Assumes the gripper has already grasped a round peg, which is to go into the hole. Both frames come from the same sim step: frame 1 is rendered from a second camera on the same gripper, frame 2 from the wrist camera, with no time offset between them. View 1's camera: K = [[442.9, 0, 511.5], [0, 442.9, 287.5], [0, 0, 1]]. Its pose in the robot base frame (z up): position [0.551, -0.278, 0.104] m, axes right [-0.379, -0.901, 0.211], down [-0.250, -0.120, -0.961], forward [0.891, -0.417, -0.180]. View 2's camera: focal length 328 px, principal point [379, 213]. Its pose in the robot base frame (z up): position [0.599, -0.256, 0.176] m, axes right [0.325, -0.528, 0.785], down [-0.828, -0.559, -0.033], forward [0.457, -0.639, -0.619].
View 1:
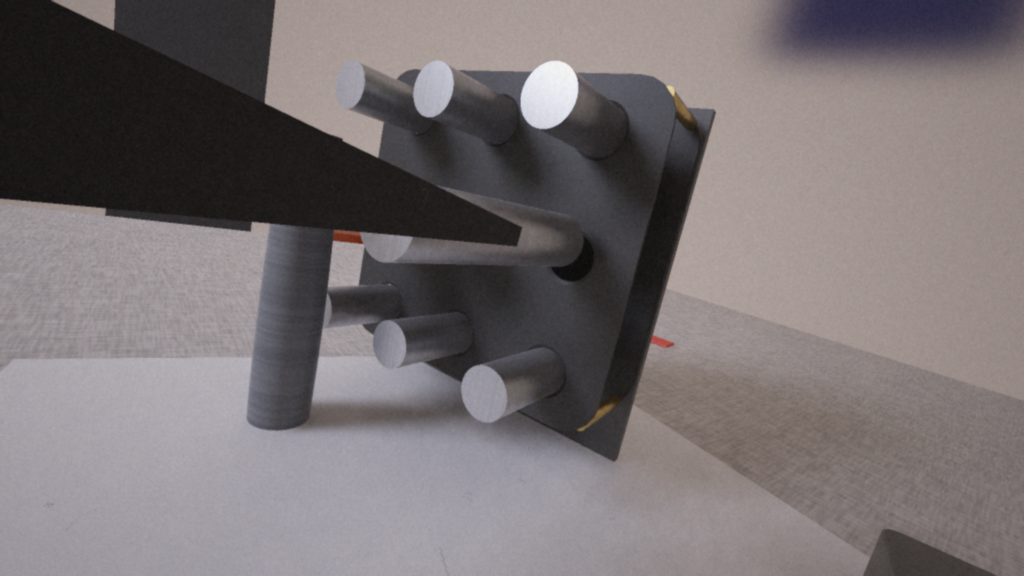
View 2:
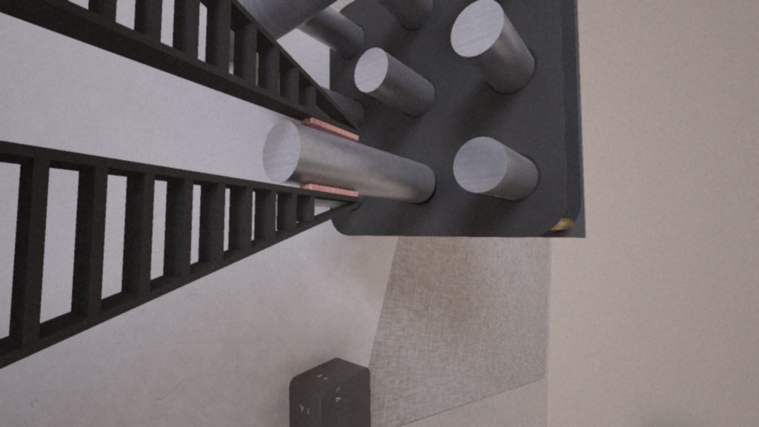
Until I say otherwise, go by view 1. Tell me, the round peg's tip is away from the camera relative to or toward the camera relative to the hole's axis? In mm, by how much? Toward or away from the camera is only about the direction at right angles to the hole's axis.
Toward, 1 mm

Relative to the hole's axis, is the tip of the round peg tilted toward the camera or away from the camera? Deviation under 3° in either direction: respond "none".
none
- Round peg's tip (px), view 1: [559, 240]
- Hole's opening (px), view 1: [569, 256]
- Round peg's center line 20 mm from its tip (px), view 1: [528, 236]
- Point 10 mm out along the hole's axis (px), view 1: [557, 256]
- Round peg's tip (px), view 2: [417, 183]
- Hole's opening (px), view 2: [419, 186]
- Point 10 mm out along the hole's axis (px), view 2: [408, 185]
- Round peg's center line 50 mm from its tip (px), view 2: [341, 165]
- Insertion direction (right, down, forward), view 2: [0.62, 0.03, 0.78]
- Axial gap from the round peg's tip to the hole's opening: 10 mm
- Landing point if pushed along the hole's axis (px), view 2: [428, 185]
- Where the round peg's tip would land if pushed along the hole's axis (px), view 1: [572, 242]

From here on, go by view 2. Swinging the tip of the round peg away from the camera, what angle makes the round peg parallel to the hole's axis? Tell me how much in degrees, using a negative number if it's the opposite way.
0

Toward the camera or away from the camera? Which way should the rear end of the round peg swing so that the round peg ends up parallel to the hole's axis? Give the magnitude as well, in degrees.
0°
